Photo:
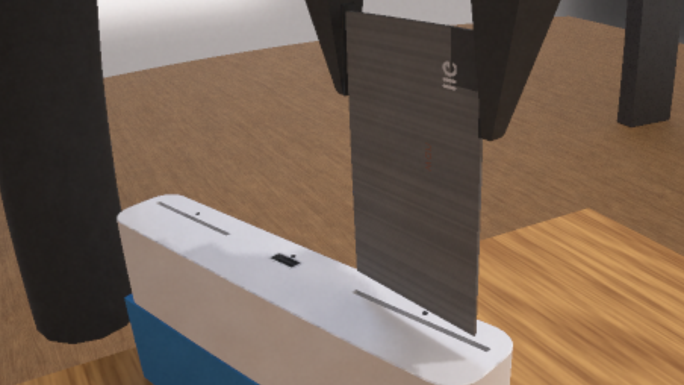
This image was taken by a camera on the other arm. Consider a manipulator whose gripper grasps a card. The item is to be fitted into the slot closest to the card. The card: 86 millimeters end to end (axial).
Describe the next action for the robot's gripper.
Twist the card 8° anticlockwise, as seen from its rear end. Move the card 1.6 mm to the right and 1.8 mm away from the viewer. Then slide it straight in.
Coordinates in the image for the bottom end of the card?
[411, 301]
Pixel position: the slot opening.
[417, 318]
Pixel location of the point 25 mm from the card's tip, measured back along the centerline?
[410, 228]
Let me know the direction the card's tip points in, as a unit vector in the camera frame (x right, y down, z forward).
[0.00, 0.87, 0.48]
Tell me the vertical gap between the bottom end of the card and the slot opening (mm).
7.7
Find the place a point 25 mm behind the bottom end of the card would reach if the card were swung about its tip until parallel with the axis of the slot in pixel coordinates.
[411, 228]
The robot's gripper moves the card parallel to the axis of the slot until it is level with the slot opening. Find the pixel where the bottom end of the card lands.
[412, 322]
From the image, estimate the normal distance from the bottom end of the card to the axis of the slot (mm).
2.4
